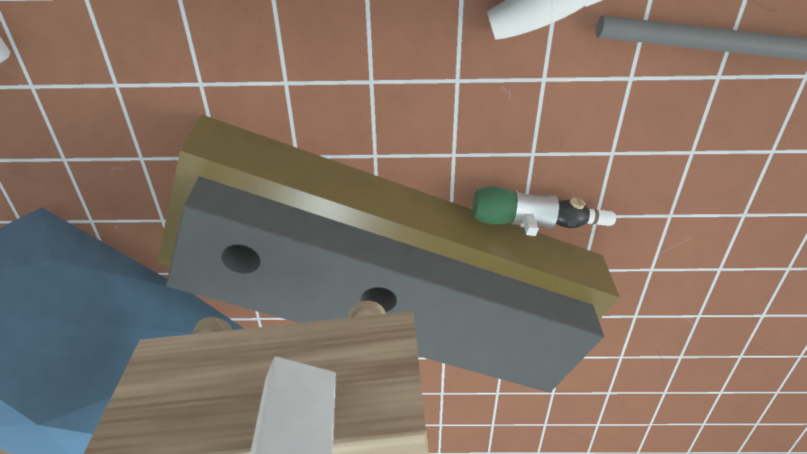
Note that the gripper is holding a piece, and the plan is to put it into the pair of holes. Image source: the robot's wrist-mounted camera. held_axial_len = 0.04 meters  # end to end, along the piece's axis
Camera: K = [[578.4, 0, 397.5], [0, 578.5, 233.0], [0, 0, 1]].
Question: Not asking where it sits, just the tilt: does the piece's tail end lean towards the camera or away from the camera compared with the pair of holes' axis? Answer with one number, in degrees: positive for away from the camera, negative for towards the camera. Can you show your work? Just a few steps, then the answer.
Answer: If it were straight, the piece would be seen about 48° from end-on
It's seen about 40° from end-on
Its tail end leans 48 - 40 = 8° towards the camera, so its leading end points away from the camera
So: -8
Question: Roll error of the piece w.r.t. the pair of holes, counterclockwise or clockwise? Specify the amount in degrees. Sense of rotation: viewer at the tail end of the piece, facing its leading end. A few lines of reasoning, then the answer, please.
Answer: Across its leading end, its midline runs from (196, 331) to (384, 311)
Matched to the pair of holes, that would run from (195, 295) to (378, 346)
So it's rolled about 28° counterclockwise
So: 28° counterclockwise
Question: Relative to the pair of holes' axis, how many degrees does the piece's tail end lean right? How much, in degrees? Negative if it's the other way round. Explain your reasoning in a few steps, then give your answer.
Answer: Leading end at (290, 321)
10 mm back along its center line: (285, 353)
If it were straight, that would be at (283, 357)
The difference has a component of 1.0 px right
At about 4.89 px/mm, that's 1.0 / 4.89 = 0.2 mm
Its tail end leans asin(0.2 / 10) = 1° that way, so its leading end points left
So: 1
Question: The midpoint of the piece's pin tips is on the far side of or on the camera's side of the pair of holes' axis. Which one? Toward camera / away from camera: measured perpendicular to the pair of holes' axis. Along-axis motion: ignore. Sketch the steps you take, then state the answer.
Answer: Leading end at (290, 321), pair of holes at (311, 280)
Gap along the axis ≈ 12.2 mm
Pushed straight in, it lands at (298, 283)
Its miss has a component of 5.2 px away from the camera
Scale that way ≈ 3.03 px/mm
Offset = 5.2 / 3.03 = 1.7 mm
So: Far side
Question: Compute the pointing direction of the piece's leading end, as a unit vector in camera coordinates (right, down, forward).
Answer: [-0.04, -0.52, 0.85]
